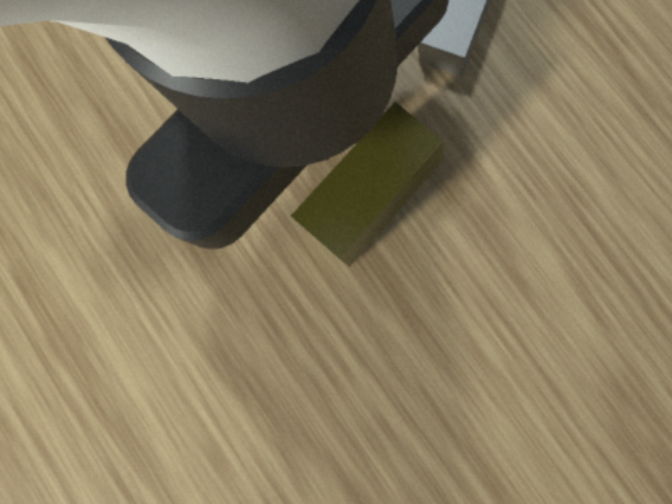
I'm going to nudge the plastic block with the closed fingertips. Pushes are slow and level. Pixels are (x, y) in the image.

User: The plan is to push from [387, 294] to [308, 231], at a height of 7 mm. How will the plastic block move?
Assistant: It slides, and turns clockwise by about 45° (seen from above).
